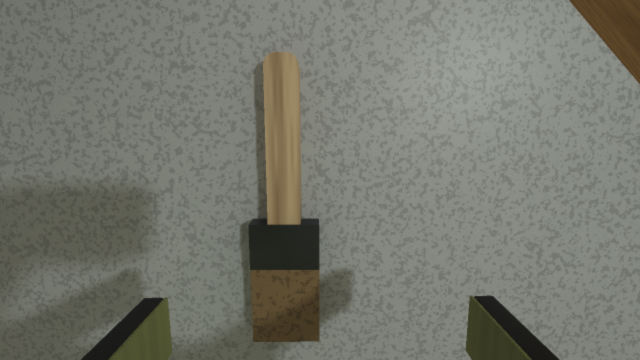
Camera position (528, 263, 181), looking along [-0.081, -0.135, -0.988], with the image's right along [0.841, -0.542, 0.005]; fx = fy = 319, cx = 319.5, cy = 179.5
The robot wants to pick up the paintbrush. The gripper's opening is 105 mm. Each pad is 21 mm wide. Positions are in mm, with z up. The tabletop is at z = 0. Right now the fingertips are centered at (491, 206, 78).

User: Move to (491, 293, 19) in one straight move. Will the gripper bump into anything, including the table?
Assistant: No

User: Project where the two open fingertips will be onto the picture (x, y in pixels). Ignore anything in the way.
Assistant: (118, 118) and (329, 117)

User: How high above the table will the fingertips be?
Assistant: 19 mm

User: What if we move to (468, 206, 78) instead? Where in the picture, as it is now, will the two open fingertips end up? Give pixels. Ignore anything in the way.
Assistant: (118, 357) and (411, 355)

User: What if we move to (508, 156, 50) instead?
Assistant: (293, 352) and (522, 350)

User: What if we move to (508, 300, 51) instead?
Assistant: (90, 78) and (357, 78)
